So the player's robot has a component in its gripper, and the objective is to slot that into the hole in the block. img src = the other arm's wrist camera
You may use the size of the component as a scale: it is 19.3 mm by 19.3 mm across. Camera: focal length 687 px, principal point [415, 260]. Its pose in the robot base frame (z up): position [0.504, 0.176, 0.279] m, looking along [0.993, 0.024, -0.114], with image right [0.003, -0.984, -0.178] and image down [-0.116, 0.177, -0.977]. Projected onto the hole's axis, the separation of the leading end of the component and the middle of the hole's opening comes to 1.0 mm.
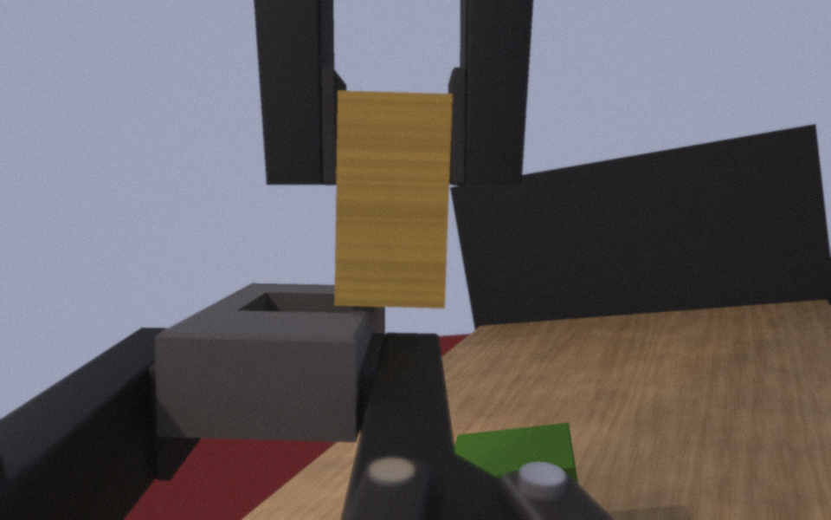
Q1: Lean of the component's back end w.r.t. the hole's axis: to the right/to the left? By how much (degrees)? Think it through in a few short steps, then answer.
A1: Tip at [391, 297]
30 mm back along its center line: [396, 135]
If it were straight, that would be at [393, 135]
The difference has a component of 2.4 px to the right
At about 5.45 px/mm, that's 2.4 / 5.45 = 0.4 mm
Its back end leans asin(0.4 / 30) = 1° that way, so its tip points to the left
=> right, 1°
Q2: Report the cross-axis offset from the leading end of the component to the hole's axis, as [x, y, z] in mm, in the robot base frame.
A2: [-0.4, 16.2, 3.2]
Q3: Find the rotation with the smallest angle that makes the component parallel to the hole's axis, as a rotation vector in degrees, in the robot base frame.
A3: [-1, 0, 0]
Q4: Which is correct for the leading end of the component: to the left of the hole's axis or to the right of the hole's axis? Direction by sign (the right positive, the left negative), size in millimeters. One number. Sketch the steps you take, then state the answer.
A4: Tip at [391, 297], hole at [303, 301]
Gap along the axis ≈ 1.0 mm
Pushed straight in, it lands at [391, 302]
Its miss has a component of 88.0 px to the right
Scale that way ≈ 5.34 px/mm
Offset = 88.0 / 5.34 = 16.5 mm
=> 16.5
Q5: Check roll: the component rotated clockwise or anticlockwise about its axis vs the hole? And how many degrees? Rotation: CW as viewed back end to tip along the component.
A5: anticlockwise, 2°
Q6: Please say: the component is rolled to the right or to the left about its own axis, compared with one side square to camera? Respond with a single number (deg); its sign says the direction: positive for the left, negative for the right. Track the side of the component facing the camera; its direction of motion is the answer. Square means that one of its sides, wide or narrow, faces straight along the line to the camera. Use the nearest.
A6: 2
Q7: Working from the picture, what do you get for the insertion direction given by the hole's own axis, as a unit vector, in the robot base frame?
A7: [0.00, 0.19, -0.98]
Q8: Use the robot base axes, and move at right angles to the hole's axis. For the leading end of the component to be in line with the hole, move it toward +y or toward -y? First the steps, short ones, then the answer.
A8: Move to the right ≈ -16.5 mm, along [0.10, -0.98, -0.19]
Move away from the viewer ≈ 1.2 mm, along [0.99, 0.10, 0.02]
y: -16.5 × -0.98 + 1.2 × 0.1 = 16.3 mm
=> +y
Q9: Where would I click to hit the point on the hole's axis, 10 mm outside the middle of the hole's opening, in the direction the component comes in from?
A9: [303, 248]
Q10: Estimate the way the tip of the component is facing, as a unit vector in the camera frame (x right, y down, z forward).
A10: [-0.03, 0.99, 0.12]
